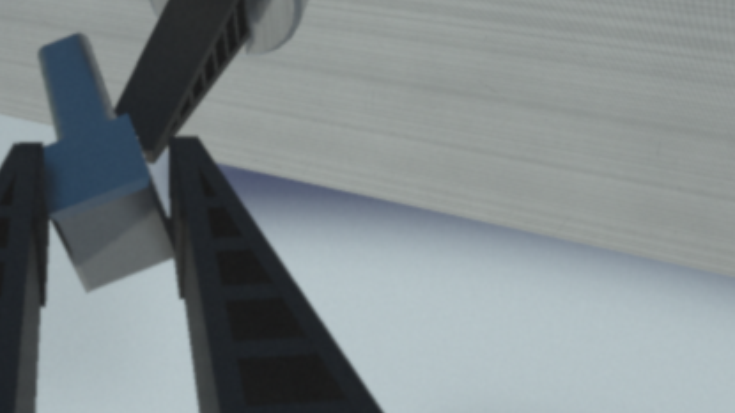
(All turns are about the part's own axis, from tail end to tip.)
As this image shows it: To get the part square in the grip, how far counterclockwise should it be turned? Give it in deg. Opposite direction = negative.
-18
